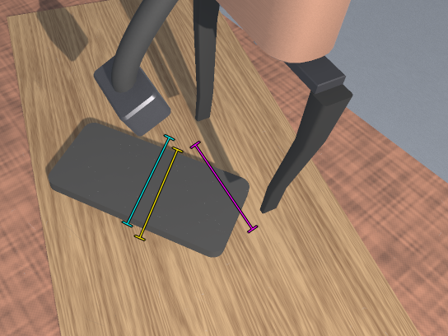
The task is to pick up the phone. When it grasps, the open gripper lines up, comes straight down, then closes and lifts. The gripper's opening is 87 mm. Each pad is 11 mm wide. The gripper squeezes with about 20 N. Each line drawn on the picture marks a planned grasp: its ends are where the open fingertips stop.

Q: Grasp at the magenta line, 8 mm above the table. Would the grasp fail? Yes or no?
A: Yes
